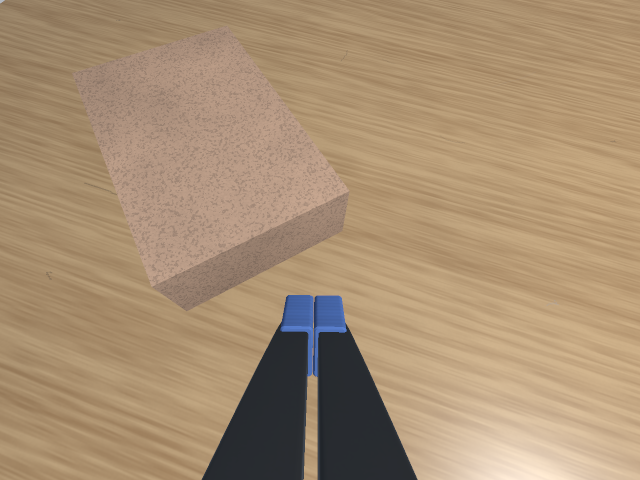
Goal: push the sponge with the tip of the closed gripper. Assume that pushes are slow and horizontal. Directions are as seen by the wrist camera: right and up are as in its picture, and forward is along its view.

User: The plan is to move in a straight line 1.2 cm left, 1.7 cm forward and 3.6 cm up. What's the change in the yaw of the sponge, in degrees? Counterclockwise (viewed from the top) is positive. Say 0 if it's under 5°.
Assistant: 7

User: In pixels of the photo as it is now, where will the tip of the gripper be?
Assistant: (282, 212)

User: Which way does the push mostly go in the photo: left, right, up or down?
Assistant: up

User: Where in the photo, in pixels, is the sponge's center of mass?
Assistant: (209, 153)

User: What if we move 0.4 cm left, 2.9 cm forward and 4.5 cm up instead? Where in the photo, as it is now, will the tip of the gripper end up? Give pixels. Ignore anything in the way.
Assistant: (306, 194)

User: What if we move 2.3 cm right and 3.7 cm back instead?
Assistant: (416, 358)
